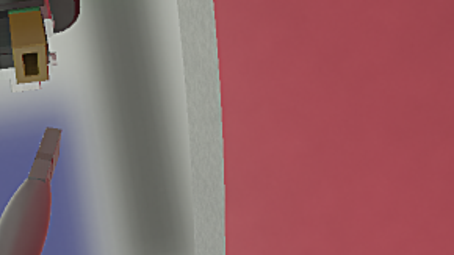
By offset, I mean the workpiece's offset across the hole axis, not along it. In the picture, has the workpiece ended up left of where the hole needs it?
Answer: No
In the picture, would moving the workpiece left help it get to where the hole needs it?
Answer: Yes
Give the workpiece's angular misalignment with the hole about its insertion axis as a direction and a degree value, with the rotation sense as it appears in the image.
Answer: clockwise 7.2 deg
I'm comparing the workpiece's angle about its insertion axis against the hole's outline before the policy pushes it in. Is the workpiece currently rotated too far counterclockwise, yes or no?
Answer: No.
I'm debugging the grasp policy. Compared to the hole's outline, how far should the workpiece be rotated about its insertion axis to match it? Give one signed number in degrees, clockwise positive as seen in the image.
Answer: -7.2°
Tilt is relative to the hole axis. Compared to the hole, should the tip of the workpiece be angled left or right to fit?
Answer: Left.
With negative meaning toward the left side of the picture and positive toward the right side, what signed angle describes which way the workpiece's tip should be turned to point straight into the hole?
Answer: -15.2°
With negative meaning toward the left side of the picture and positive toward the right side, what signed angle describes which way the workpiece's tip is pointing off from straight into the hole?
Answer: +15.2°
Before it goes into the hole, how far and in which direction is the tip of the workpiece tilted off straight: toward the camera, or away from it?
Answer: 13.1° away from the camera
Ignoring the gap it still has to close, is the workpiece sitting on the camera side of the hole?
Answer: Yes
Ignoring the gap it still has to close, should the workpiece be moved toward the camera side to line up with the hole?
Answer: No
